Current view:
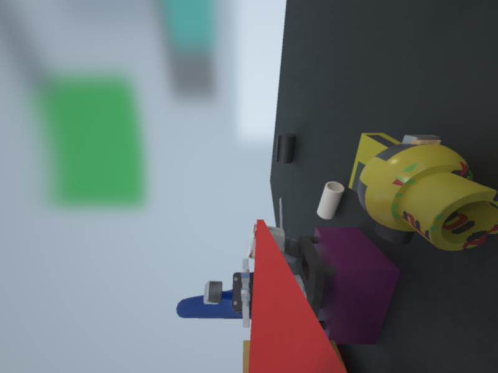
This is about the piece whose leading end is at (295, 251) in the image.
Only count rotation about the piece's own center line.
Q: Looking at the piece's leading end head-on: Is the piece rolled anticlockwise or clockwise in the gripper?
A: anticlockwise

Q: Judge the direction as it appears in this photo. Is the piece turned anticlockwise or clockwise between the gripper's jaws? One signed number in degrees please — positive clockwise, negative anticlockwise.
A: 20
